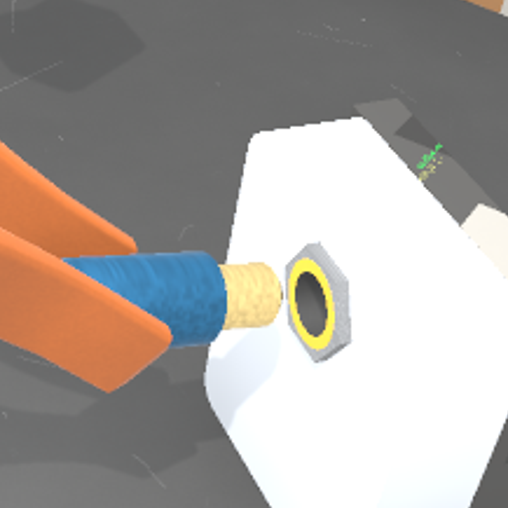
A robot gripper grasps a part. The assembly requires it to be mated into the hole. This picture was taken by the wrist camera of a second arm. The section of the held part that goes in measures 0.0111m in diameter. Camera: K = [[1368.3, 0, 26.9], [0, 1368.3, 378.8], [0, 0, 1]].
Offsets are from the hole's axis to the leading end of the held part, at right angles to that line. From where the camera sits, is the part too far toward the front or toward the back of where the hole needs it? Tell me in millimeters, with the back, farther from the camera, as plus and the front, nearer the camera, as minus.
-3.2 mm

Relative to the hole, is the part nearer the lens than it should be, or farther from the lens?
Nearer

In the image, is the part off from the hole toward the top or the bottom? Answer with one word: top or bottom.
top

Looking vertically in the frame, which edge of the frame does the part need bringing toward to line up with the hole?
The bottom edge

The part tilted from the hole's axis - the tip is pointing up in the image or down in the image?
Down

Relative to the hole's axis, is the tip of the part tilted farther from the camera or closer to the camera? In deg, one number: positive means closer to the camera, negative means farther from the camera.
-11
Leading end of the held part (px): (269, 294)
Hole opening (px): (311, 304)
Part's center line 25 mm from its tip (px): (143, 302)
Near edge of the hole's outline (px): (326, 301)
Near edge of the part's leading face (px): (282, 291)
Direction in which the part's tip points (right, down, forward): [0.90, -0.08, 0.44]
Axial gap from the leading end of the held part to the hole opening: 9.0 mm
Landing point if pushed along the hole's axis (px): (316, 285)
